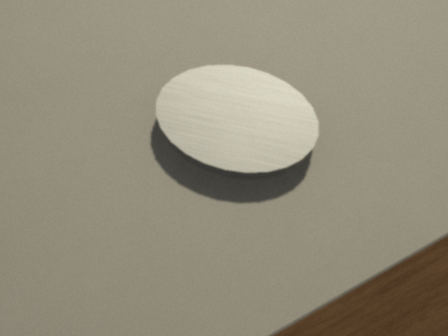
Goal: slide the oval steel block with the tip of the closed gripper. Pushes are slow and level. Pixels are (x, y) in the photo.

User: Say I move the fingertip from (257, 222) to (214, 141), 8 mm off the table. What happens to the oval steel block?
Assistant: It slides, and turns clockwise by about 20° (seen from above).

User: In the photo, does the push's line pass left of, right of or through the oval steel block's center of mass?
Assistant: Left of it

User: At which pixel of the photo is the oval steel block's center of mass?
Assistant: (236, 122)
